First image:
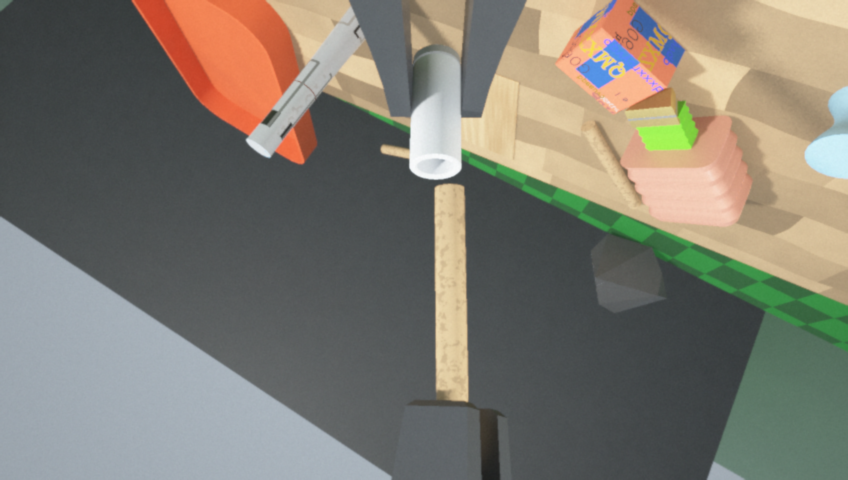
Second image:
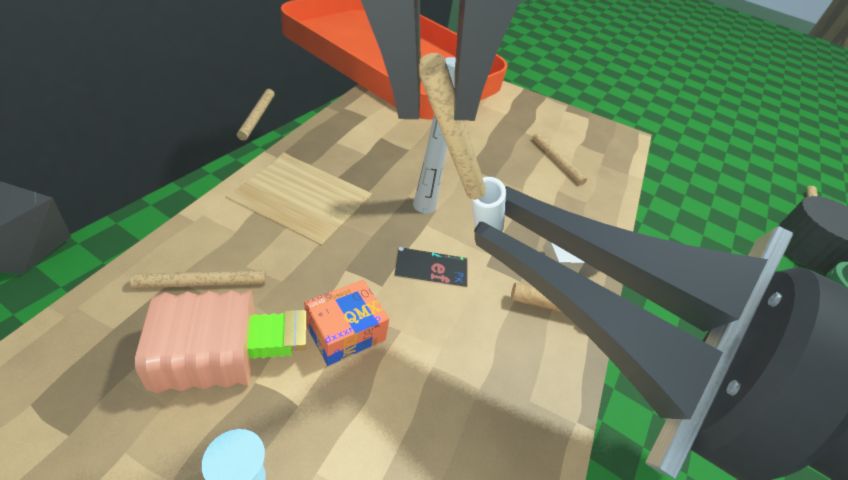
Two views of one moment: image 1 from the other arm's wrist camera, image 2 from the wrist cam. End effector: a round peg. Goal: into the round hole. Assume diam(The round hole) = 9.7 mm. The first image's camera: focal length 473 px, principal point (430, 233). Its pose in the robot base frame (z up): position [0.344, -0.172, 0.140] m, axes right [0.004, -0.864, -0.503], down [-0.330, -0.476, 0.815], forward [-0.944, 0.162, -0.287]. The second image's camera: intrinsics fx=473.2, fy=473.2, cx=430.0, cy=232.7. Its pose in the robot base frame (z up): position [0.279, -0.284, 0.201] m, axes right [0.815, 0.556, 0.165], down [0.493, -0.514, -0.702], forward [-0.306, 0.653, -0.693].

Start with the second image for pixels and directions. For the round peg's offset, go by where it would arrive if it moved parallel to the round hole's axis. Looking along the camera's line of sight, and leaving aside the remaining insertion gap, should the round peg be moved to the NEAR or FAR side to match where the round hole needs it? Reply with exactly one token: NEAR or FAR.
FAR
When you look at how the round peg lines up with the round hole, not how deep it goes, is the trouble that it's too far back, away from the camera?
No
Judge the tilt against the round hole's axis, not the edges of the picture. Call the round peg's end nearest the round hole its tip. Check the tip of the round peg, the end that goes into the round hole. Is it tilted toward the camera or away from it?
Toward the camera
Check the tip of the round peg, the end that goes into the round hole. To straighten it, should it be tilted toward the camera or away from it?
Away from it
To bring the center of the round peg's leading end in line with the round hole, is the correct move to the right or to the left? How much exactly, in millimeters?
right, 4.5 mm
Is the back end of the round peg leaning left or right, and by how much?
Left, 8°
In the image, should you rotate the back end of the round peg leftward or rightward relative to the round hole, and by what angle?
Rightward, 8°
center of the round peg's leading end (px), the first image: (449, 188)
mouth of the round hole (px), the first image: (435, 168)
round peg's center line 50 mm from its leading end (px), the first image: (452, 389)
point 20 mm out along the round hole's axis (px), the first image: (434, 241)
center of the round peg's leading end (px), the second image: (476, 190)
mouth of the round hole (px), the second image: (488, 191)
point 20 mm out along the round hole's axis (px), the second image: (487, 166)
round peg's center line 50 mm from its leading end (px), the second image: (444, 103)
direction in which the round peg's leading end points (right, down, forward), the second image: [0.26, 0.41, 0.87]
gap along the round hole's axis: 4.3 mm
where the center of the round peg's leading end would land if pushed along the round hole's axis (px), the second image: (476, 195)
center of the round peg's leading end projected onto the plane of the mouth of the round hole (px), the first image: (449, 173)
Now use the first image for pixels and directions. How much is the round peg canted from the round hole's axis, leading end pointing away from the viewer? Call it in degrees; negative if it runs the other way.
-9
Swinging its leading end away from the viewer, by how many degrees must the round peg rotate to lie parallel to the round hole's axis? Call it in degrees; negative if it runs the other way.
9
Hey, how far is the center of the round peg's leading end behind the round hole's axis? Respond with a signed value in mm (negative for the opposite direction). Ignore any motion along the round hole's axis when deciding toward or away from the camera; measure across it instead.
3.0
